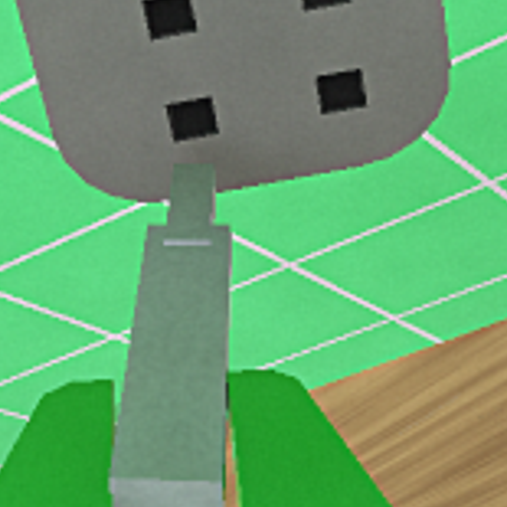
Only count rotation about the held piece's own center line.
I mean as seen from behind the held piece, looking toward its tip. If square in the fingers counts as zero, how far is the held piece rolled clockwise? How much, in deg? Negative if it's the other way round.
0

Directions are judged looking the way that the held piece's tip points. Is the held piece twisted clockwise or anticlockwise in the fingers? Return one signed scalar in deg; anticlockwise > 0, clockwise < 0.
0
